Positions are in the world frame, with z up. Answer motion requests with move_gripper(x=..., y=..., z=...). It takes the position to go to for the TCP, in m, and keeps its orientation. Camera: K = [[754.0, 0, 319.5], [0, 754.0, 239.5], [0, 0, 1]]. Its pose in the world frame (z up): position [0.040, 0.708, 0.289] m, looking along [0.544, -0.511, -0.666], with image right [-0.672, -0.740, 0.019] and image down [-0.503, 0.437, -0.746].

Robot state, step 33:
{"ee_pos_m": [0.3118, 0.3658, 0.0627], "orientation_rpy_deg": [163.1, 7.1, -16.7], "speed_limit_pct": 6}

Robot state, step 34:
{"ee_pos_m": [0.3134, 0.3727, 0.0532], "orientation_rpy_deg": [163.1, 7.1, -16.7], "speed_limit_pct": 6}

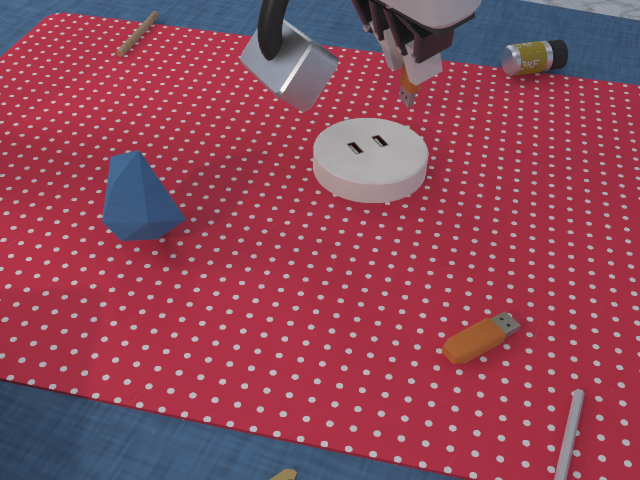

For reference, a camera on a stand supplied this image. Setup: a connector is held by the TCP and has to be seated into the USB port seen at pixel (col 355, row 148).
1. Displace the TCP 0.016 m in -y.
move_gripper(x=0.3134, y=0.3567, z=0.0532)

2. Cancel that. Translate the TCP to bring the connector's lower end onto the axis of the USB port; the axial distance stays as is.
move_gripper(x=0.3214, y=0.4100, z=0.0532)

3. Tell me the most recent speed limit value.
6%

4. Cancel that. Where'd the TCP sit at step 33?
[0.3118, 0.3658, 0.0627]
